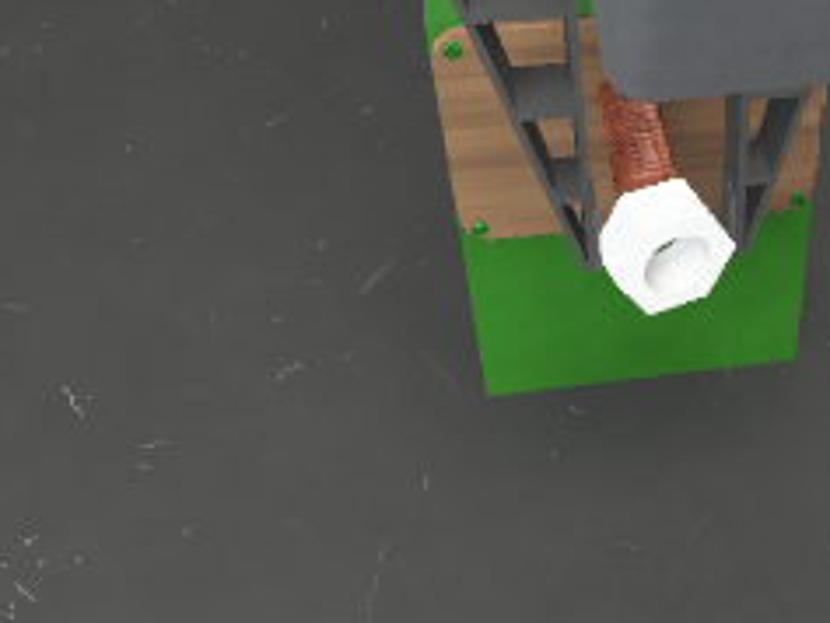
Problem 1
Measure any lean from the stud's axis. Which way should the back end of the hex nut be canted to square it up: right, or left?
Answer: It should be canted left.

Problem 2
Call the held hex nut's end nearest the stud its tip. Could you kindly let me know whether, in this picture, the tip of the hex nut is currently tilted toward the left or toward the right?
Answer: The tip is tilted toward the left.

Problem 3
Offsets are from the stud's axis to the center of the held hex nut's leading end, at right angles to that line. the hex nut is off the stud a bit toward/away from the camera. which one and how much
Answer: toward, 3 mm
